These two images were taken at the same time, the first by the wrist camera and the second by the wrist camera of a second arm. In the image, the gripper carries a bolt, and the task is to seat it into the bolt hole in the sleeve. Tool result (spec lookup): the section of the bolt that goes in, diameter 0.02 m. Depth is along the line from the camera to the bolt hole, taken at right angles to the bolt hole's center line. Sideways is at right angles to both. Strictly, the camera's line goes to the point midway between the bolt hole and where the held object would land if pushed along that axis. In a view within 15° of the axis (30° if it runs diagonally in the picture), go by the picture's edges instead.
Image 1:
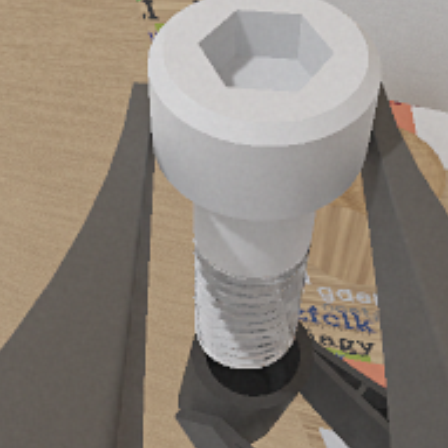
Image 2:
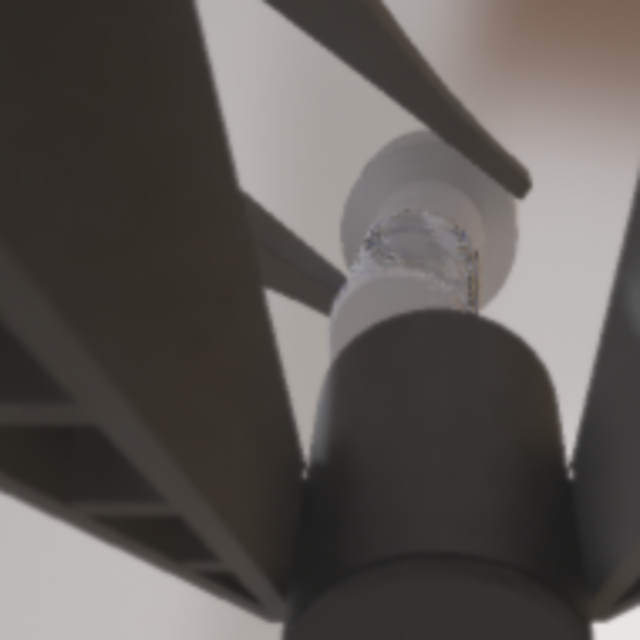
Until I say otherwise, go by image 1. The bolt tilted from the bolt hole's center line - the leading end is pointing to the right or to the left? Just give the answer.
right

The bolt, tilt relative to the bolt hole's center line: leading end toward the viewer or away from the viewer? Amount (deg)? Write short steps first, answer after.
Leading end at (245, 328)
50 mm back along its center line: (257, 174)
If it were straight, that would be at (291, 213)
The difference has a component of 26.7 px away from the viewer
At about 5.61 px/mm, that's 26.7 / 5.61 = 4.8 mm
Its rear end leans asin(4.8 / 50) = 6° that way, so its leading end points toward the viewer
Answer: 6° toward

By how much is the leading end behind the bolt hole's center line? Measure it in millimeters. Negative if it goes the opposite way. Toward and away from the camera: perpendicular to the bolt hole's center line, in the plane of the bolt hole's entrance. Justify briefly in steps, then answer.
Image 1: leading end at (245, 328), bolt hole at (253, 352)
Image 2: leading end at (399, 345), bolt hole at (437, 421)
Let g be the gap along the axis, d the offset away from image 1's camera, and s the offset to the right in image 1
s ≈ -3.6 mm
In image 1 it looks 4.0 mm out along the axis: 0.35 g + 0.94 d + 0.03 s = 4.0
In image 2 it looks 9.7 mm out along the axis: 0.51 g - 0.2 d + 0.83 s = 9.7
Solving: g = 23.2 mm, d = -4.3 mm
Answer: -4.3
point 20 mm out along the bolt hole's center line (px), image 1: (267, 323)
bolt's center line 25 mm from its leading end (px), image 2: (414, 292)
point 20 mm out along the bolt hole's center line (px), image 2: (437, 339)
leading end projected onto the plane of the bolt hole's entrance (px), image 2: (394, 440)
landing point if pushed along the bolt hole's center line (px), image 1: (230, 362)

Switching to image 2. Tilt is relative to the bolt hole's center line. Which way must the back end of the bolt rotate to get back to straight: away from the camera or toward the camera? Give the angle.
Toward the camera, 9°

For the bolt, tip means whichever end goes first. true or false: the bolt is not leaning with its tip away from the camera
true
